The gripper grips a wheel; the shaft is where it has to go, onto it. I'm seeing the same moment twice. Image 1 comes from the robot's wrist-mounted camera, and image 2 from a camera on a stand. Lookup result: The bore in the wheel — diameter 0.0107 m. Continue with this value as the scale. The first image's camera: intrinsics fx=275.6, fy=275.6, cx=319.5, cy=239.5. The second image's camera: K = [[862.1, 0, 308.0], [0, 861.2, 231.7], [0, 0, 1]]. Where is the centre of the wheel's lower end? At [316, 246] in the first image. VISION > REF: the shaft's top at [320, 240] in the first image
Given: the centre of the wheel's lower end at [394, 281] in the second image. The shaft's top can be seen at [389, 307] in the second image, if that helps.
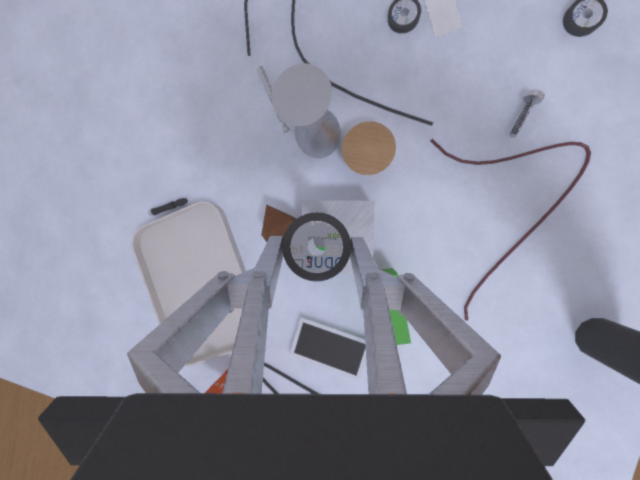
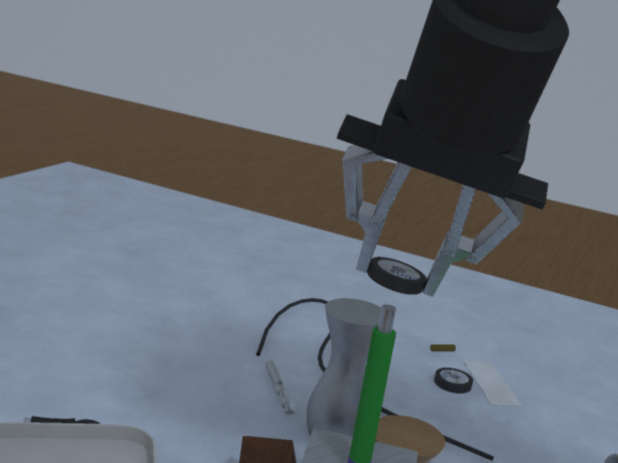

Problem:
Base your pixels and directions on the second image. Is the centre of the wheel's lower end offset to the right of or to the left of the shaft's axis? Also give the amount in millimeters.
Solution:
0.3 mm right
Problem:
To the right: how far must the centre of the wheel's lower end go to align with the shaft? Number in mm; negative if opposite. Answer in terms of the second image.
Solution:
-0.3
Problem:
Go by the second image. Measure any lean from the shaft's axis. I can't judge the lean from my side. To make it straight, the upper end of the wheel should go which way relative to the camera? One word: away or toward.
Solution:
toward
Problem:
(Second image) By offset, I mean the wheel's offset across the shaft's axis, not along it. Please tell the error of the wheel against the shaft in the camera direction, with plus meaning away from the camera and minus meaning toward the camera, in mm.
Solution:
-3.1 mm
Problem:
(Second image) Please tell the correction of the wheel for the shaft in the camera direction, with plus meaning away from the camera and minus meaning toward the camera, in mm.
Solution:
+3.1 mm
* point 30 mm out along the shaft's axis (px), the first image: [313, 241]
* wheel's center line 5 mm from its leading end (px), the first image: [316, 246]
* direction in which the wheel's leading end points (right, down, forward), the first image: [-0.01, 0.00, 1.00]
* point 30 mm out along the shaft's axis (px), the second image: [396, 266]
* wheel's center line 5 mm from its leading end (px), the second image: [396, 275]
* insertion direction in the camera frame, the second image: [-0.15, 0.94, 0.31]
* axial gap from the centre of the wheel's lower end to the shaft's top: 20.1 mm
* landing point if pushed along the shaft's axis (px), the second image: [389, 309]
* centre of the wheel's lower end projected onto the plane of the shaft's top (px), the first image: [321, 244]
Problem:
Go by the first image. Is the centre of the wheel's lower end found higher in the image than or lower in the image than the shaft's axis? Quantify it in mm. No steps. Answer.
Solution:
3.1 mm lower
